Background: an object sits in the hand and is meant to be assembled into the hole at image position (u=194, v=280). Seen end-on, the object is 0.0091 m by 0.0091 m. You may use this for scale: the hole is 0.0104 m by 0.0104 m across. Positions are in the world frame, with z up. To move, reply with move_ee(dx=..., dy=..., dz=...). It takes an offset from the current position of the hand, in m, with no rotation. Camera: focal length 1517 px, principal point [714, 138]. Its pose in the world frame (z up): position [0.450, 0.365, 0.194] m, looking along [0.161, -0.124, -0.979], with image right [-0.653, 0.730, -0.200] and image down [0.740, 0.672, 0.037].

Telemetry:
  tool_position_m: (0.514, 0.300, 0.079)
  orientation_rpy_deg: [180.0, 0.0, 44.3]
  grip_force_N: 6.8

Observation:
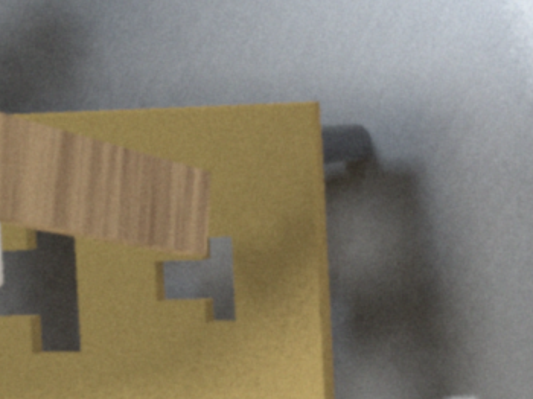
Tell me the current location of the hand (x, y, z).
(0.514, 0.300, 0.079)
